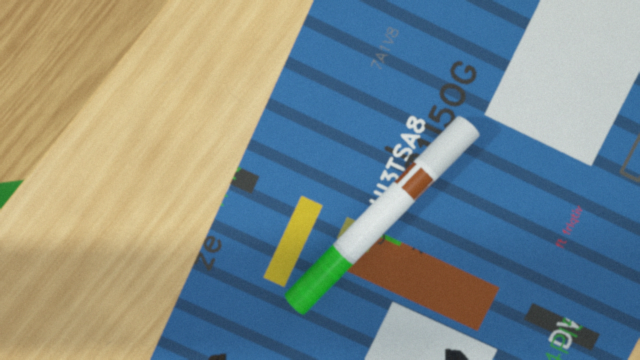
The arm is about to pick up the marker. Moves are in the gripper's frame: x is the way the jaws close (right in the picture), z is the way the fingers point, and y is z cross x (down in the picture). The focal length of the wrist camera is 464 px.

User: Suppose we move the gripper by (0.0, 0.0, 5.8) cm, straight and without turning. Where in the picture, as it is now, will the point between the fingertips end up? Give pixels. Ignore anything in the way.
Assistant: (329, 298)

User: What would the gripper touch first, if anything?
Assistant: Nothing

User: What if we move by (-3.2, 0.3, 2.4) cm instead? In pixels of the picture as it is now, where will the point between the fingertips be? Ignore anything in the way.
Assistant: (246, 339)

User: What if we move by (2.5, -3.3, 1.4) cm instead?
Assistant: (406, 243)

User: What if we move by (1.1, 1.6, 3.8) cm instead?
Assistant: (359, 352)

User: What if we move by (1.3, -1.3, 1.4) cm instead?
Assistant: (372, 303)
